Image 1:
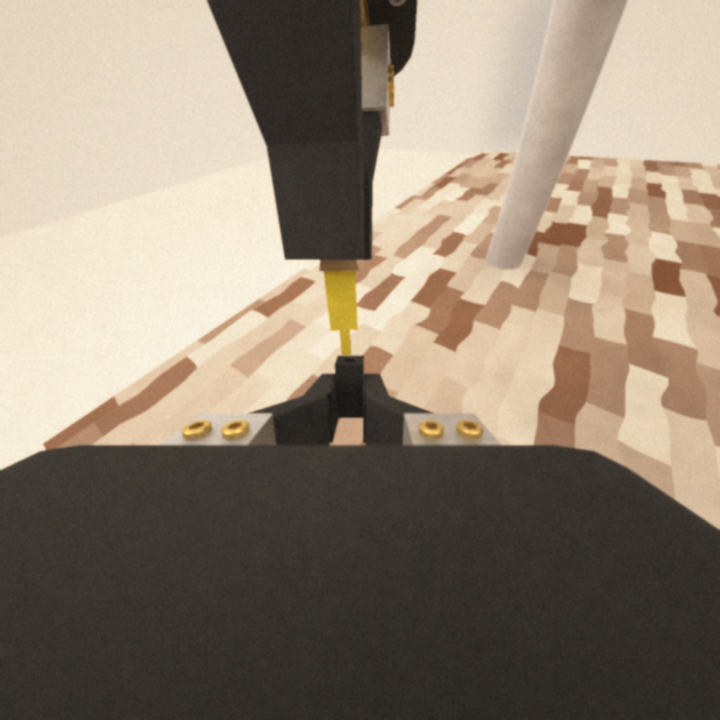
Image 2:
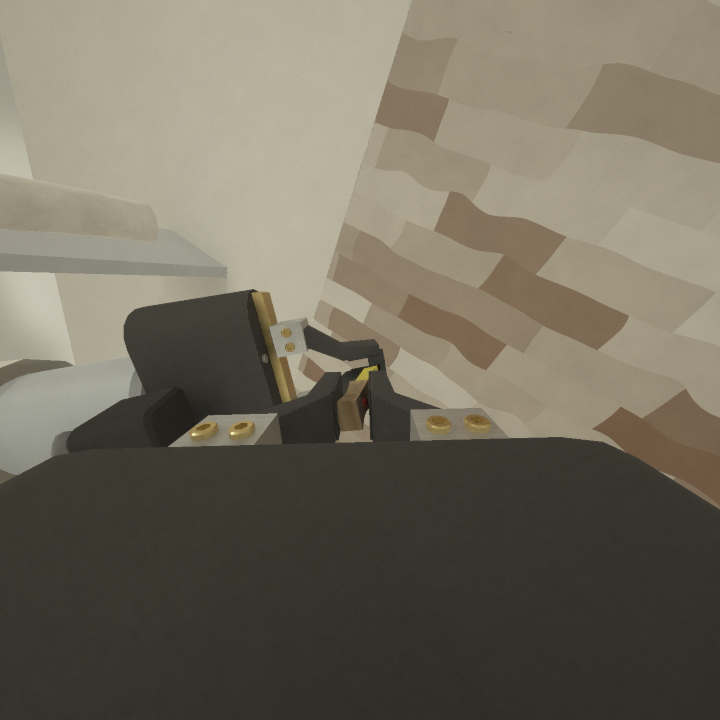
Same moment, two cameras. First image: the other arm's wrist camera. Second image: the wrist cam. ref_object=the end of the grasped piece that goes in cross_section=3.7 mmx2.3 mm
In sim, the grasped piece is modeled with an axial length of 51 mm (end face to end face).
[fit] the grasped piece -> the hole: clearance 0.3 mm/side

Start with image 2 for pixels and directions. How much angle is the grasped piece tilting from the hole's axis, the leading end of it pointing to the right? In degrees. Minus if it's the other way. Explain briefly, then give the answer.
Leading end at x=375, y=368
50 mm back along its center line: x=349, y=414
If it were straight, that would be at x=378, y=413
The difference has a component of 29.7 px to the left
At about 2.83 px/mm, that's 29.7 / 2.83 = 10.5 mm
Its back end leans asin(10.5 / 50) = 12° that way, so its leading end points to the right
=> 12
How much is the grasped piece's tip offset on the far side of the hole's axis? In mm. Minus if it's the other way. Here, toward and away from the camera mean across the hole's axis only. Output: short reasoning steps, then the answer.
Image 2: leading end at x=375, y=368, hole at x=377, y=368
Image 1: leading end at x=346, y=353, hole at x=349, y=359
Let g be the gap along the axis, d the offset away from image 2's camera, and s the offset to the right in image 2
s ≈ -1.1 mm
In image 2 it looks 0.0 mm out along the axis: 0.32 g + 0.95 d + 0.01 s = 0.0
In image 1 it looks 2.6 mm out along the axis: 0.92 g - 0.06 d + 0.38 s = 2.6
Solving: g = 3.2 mm, d = -1.1 mm
=> -1.1
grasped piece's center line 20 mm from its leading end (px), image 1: x=342, y=302
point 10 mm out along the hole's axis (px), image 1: x=349, y=335
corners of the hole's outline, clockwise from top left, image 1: x=344, y=358, x=355, y=358, x=355, y=361, x=344, y=361
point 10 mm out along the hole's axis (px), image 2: x=378, y=374
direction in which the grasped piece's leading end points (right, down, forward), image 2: [0.22, -0.28, 0.93]
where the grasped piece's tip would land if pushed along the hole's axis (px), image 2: x=375, y=367
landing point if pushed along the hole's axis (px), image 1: x=346, y=360
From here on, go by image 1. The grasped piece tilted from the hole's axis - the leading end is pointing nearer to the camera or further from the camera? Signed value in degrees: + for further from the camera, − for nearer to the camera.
12
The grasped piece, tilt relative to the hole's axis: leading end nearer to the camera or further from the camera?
further
